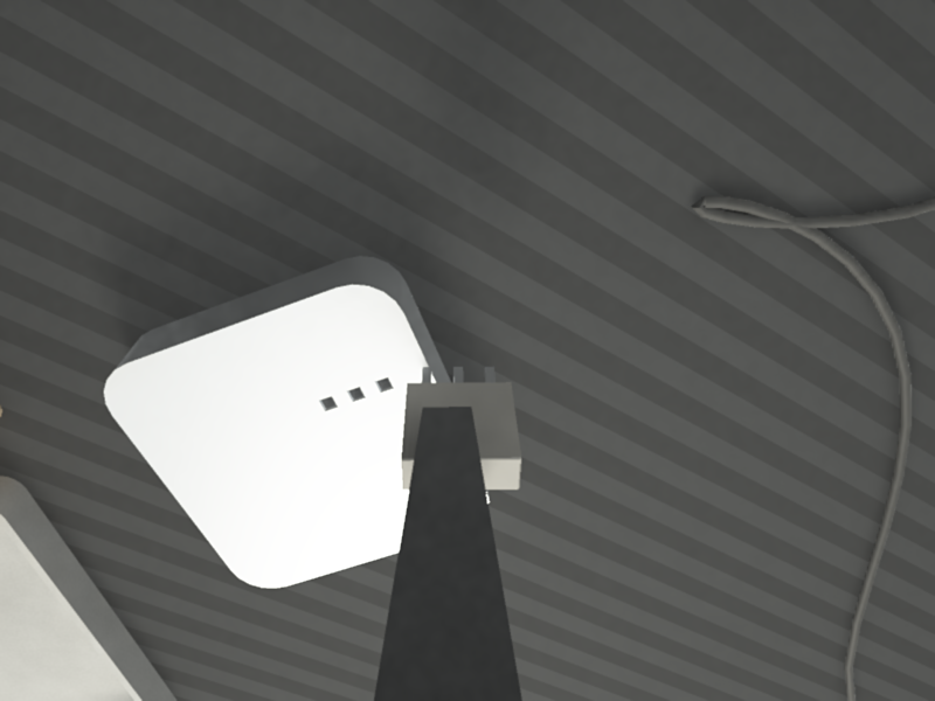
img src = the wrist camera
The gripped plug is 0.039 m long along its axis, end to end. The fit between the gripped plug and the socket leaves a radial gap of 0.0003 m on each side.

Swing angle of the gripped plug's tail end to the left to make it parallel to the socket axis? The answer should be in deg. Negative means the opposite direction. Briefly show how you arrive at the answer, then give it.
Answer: Tip at x=458, y=370
10 mm back along its center line: x=458, y=393
If it were straight, that would be at x=459, y=391
The difference has a component of 0.4 px to the left
At about 4.08 px/mm, that's 0.4 / 4.08 = 0.1 mm
Its tail end leans asin(0.1 / 10) = 1° that way, so its tip points to the right
So: -1
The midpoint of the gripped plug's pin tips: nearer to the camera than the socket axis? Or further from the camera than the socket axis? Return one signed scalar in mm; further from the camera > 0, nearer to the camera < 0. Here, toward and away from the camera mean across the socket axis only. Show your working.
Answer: Tip at x=458, y=370, socket at x=356, y=394
Gap along the axis ≈ 1.5 mm
Pushed straight in, it lands at x=458, y=367
Its miss has a component of 32.9 px nearer to the camera
Scale that way ≈ 3.24 px/mm
Offset = 32.9 / 3.24 = 10.2 mm
So: -10.2
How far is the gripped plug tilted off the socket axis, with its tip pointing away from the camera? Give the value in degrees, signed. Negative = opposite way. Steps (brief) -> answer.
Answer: If it were straight, the gripped plug would be seen about 31° from end-on
It's seen about 35° from end-on
Its tail end leans 35 - 31 = 4° further from the camera, so its tip points nearer to the camera
So: -4
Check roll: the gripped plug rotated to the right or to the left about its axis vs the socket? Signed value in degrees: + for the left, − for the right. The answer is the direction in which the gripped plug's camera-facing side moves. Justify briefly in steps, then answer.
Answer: Across its tip, its midline runs from x=422, y=370 to x=493, y=370
Matched to the socket, that would run from x=424, y=381 to x=492, y=359
So it's rolled about 21° to the right
So: -21
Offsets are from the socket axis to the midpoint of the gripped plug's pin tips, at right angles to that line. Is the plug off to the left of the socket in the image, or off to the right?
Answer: It's off to the right.
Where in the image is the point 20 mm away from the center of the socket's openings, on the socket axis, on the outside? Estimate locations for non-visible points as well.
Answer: x=347, y=440
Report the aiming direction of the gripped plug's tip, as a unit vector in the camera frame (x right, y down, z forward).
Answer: [-0.03, -0.54, 0.84]
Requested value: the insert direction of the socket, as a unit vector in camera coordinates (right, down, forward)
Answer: [-0.04, -0.49, 0.87]
